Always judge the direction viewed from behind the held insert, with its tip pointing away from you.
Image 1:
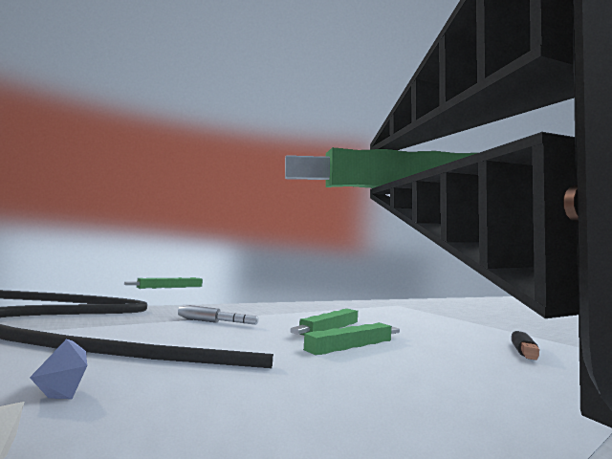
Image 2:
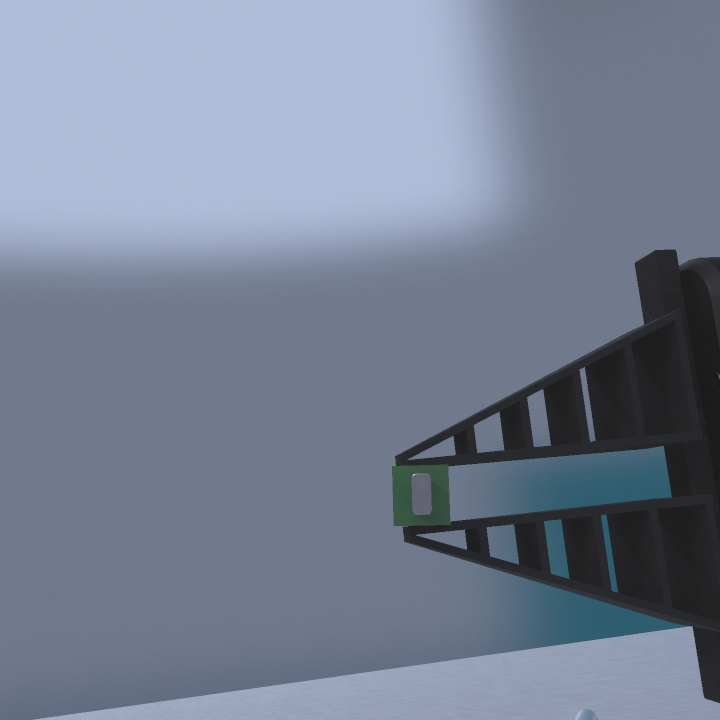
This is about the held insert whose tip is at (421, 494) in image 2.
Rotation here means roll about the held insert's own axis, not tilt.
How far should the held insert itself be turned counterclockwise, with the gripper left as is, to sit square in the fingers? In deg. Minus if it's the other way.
-5

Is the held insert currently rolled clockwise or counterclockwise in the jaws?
Counterclockwise
